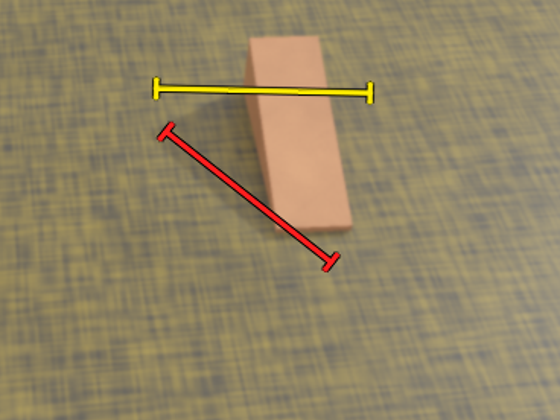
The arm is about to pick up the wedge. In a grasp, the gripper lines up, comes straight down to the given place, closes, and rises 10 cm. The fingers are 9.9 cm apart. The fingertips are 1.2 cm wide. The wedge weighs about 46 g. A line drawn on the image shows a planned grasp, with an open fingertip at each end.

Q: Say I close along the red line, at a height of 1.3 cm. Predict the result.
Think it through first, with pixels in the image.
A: Open fingertips: [165, 131] and [331, 262]
Way in: clear.
Between the pads: nothing. They close 1.0 cm short of it.
Answer: The fingers miss it, and close on air.
